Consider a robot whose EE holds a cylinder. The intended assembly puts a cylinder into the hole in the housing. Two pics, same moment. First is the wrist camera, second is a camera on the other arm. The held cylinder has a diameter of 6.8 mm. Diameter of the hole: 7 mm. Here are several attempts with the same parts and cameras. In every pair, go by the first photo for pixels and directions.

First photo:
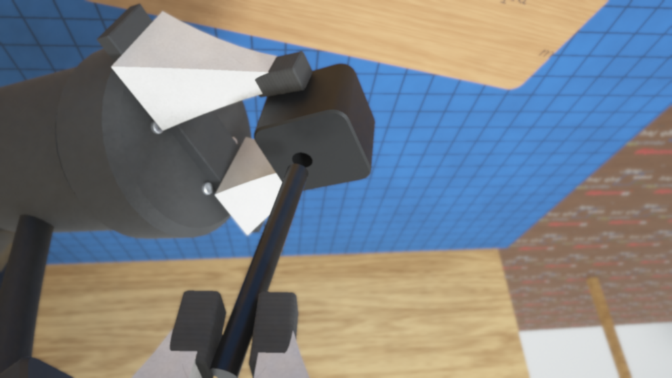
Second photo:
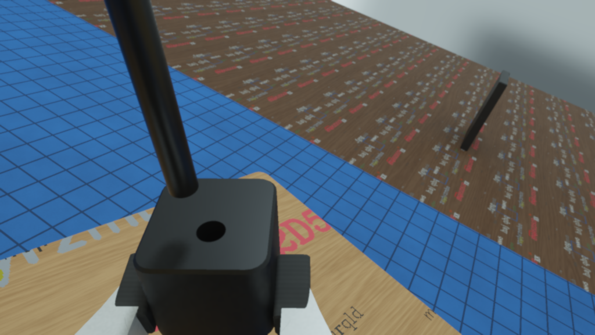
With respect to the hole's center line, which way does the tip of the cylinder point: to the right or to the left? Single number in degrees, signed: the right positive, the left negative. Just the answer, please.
5
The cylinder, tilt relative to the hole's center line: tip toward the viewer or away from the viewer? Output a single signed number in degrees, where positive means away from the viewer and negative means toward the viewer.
-3
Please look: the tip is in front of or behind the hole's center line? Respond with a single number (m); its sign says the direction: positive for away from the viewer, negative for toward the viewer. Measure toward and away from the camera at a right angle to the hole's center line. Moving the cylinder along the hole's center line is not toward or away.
-0.0059
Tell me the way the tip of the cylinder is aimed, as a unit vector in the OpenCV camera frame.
[0.21, -0.74, 0.64]

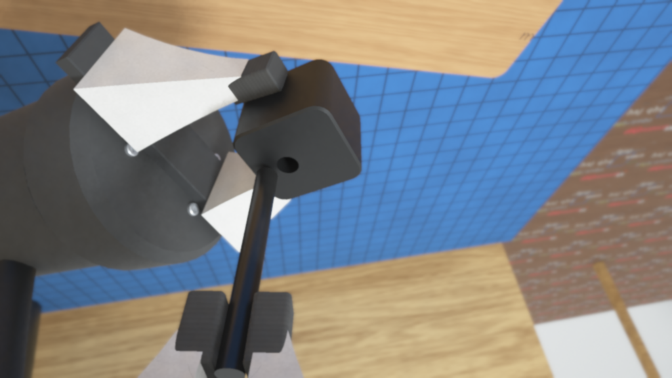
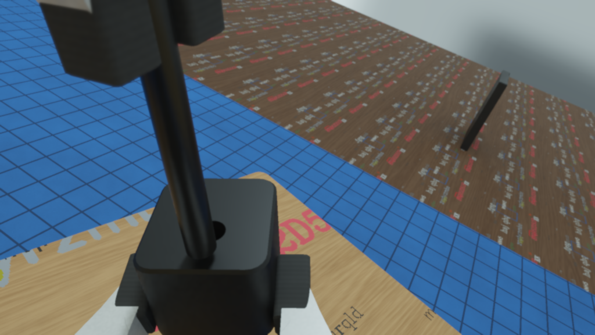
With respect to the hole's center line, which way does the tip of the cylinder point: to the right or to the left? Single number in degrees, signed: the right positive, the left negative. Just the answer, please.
0
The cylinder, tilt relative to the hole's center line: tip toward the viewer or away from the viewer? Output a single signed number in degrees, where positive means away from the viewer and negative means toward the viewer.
0
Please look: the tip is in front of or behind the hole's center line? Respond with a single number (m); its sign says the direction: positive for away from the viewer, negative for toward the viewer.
0.0037
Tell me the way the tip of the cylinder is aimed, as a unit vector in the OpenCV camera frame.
[0.03, -0.72, 0.70]
